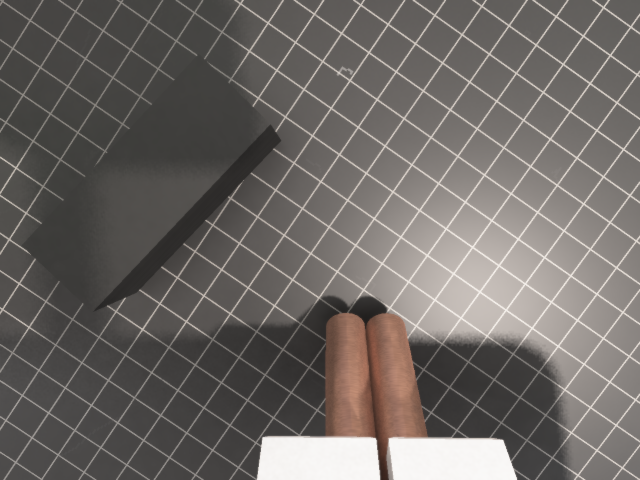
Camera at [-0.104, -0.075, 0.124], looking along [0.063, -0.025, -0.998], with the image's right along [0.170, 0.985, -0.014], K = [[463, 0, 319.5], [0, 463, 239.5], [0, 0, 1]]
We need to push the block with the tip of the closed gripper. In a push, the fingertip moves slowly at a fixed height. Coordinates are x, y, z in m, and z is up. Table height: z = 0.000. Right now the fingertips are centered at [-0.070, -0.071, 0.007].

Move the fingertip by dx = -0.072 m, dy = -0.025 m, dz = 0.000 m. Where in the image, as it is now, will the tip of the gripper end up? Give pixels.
[218, 73]

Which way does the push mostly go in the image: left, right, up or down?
up

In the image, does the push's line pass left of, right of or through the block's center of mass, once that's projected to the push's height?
Right of it

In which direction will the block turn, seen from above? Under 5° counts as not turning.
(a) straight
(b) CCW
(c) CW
b
